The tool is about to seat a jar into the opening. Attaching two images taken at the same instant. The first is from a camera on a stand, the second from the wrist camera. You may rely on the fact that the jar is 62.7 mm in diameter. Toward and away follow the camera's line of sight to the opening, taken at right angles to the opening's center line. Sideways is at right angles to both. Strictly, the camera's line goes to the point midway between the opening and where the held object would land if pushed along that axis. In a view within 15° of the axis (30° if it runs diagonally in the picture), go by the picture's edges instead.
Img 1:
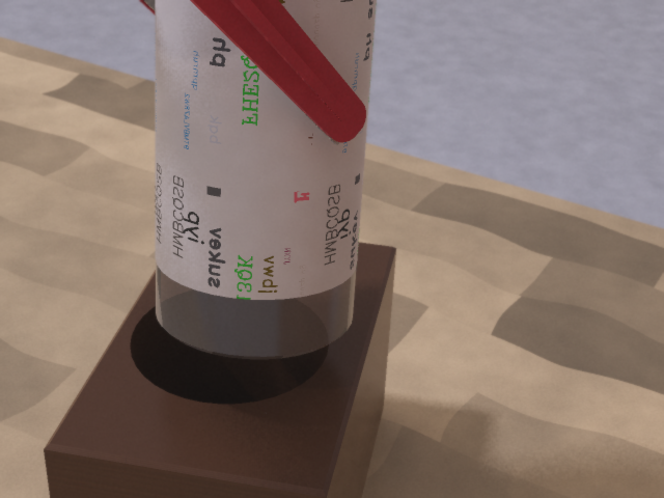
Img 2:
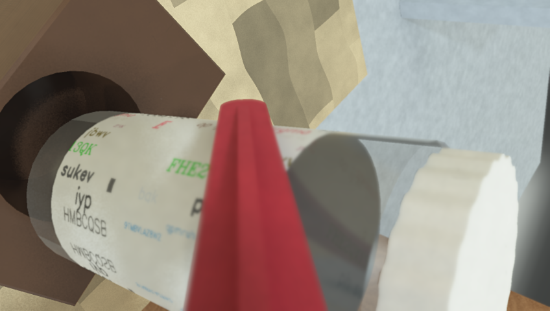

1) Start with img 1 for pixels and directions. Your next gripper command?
Swing the jar's tail end 9° nearer to the camera, pivoting on its leading end. Move the jar 0.0080 m to the left and 0.0099 m further from the camera. Then guide it straight in.
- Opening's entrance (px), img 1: (230,339)
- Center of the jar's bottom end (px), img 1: (254,315)
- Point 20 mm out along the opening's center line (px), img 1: (229,290)
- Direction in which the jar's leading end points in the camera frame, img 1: [-0.06, 0.92, 0.38]
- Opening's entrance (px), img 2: (76,149)
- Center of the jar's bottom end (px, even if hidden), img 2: (103,186)
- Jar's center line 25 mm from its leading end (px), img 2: (139,196)
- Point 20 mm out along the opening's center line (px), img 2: (98,161)
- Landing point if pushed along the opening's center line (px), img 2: (85,174)
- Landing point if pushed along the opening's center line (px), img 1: (254,357)
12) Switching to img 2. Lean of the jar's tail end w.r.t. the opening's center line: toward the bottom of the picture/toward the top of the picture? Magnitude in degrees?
Up, 10°
